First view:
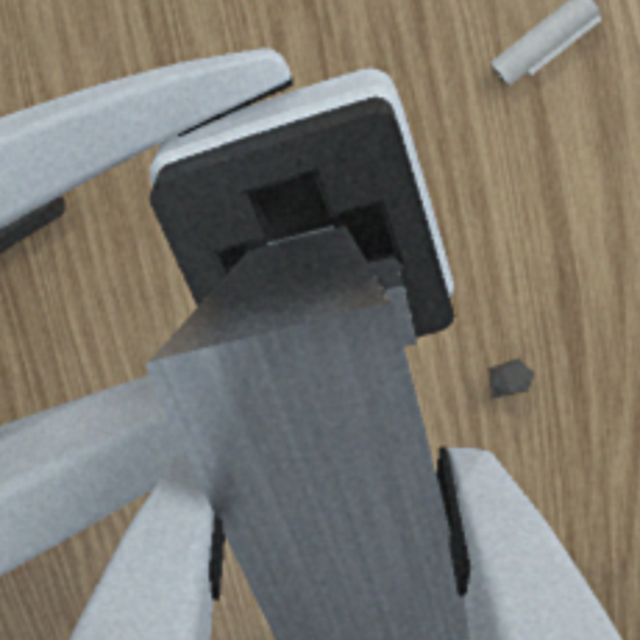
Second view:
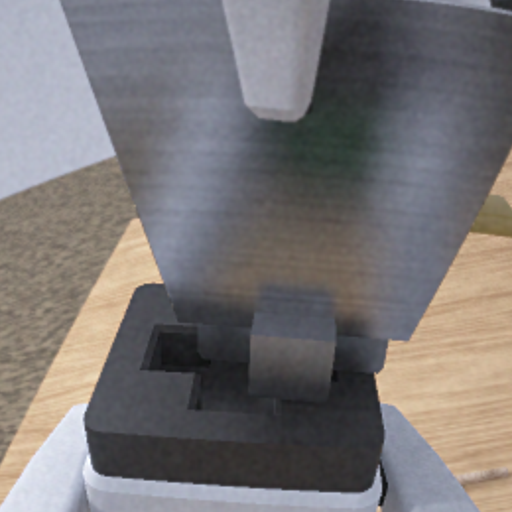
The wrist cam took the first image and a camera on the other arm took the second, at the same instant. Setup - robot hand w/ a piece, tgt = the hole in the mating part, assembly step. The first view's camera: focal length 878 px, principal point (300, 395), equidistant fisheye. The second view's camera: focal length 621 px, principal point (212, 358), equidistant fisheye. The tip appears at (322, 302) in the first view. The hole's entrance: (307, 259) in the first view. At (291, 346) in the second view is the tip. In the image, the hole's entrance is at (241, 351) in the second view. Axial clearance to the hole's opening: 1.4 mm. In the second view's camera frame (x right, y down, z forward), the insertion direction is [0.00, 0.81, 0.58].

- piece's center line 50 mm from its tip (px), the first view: (332, 495)
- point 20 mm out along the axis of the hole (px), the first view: (309, 318)
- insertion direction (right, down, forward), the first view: [-0.01, -0.58, 0.81]
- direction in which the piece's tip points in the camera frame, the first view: [-0.01, -0.58, 0.81]
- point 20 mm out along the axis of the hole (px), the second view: (244, 239)
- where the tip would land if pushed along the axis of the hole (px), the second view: (291, 353)
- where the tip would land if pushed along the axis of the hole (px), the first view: (322, 298)
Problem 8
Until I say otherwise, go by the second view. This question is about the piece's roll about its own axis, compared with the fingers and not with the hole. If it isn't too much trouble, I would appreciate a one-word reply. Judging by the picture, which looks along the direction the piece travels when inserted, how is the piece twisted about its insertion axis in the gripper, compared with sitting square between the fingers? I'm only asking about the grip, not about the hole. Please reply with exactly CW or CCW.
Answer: CCW
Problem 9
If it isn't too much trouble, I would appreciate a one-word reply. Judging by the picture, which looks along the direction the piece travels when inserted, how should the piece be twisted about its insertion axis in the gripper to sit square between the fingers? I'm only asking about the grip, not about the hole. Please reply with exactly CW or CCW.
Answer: CW
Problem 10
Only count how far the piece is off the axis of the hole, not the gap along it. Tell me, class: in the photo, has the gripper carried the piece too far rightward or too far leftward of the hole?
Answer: It has carried it too far rightward.
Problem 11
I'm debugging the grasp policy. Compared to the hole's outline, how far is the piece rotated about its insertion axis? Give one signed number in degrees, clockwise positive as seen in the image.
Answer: 3°
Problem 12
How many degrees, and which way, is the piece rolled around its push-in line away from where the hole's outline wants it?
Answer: 3° clockwise.
